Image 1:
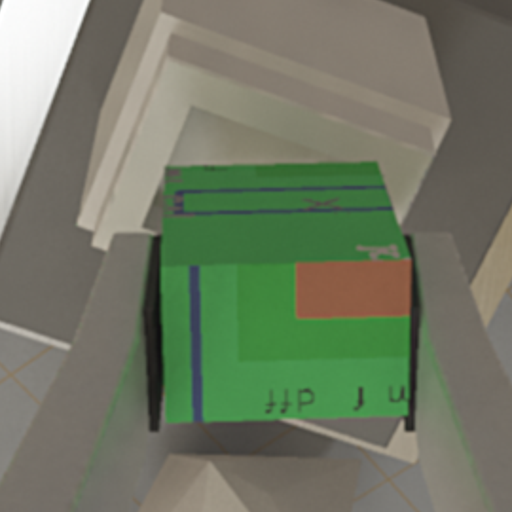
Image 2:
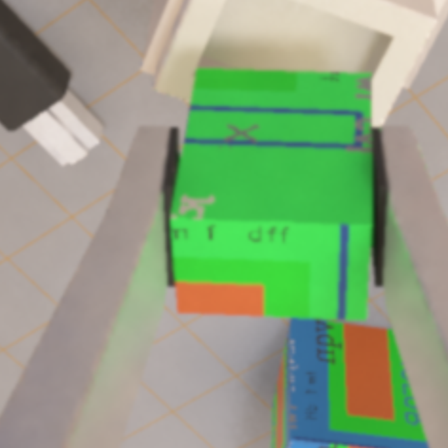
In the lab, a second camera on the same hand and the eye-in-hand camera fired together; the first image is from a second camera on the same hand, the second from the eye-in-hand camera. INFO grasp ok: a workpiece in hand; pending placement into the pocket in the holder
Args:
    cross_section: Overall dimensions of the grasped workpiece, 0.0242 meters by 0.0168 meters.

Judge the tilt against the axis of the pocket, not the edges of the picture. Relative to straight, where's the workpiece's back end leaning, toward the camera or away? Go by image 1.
It's leaning toward the camera.
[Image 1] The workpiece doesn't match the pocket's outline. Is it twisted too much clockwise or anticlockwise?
anticlockwise
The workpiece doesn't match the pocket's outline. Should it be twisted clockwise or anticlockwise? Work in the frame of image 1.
clockwise
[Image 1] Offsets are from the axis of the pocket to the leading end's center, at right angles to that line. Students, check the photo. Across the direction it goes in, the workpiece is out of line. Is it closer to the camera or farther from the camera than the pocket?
Closer
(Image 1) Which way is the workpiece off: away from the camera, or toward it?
toward
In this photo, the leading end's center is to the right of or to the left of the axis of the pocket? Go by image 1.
Right
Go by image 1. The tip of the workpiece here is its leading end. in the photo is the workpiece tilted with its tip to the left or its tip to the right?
left
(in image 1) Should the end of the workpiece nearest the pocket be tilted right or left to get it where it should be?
right
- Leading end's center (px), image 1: [271, 232]
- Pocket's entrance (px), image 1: [261, 201]
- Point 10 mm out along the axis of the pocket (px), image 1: [262, 239]
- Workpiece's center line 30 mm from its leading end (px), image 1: [286, 341]
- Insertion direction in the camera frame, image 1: [-0.02, -0.43, 0.90]
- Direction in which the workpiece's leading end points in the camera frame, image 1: [-0.06, -0.32, 0.94]
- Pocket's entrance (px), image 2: [292, 56]
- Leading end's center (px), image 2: [283, 117]
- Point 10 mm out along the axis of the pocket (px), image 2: [292, 91]
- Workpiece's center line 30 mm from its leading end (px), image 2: [271, 269]
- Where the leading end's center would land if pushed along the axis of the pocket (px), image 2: [284, 70]
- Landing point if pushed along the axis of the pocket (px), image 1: [270, 183]
